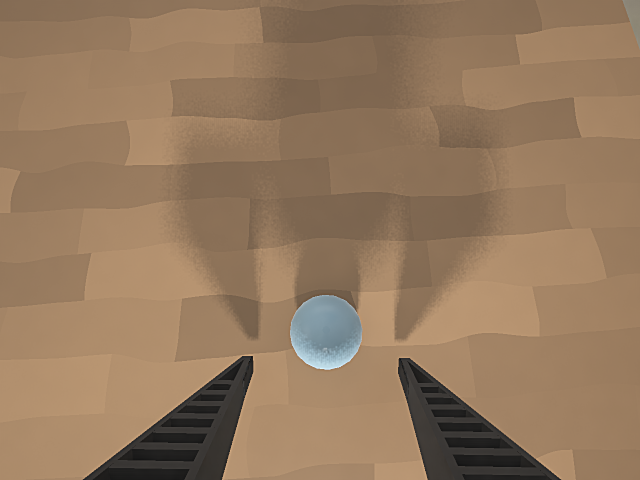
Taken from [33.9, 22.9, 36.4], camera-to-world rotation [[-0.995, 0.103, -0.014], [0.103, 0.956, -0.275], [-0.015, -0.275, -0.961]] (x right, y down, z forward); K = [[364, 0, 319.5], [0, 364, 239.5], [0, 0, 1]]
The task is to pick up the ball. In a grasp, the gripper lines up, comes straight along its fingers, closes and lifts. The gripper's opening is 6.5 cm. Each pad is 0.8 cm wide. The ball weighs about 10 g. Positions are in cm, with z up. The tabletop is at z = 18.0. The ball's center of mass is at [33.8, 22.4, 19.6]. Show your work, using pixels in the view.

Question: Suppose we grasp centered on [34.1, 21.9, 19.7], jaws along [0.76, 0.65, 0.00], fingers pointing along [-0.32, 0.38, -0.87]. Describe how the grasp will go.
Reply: Open fingertips: [266, 375] and [367, 268]
Their height above the table: 1.7 cm
Way in: clear.
The fingers overlap it by 1.2 cm from their tips.
Width at the pads: 3.0 cm
Once gripped, the pads press on it about 15° from head-on.
Weight: about 10 g
Center of mass: [326, 331]
The pads can hold that.
Answer: It's held firmly, and lifts cleanly.
